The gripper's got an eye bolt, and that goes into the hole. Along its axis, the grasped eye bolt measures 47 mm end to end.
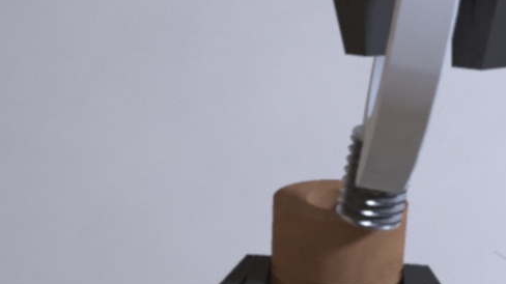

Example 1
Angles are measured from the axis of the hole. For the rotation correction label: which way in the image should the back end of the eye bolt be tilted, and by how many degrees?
Left, 8°

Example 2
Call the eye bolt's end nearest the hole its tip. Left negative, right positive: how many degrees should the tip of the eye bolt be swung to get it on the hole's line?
8°

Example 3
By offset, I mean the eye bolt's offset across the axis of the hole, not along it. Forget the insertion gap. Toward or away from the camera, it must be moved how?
Away from the camera

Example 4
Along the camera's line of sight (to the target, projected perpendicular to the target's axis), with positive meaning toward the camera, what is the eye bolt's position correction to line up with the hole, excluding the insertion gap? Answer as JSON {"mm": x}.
{"mm": -10}

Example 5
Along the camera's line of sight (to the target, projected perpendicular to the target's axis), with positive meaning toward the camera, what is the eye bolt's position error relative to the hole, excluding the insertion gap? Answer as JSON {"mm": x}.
{"mm": 10}

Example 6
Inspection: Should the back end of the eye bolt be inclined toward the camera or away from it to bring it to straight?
The back end should be inclined 4° away from the camera.

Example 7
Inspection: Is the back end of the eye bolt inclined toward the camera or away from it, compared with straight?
The back end is inclined 4° toward the camera.

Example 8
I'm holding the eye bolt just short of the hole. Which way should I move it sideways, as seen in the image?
Left.
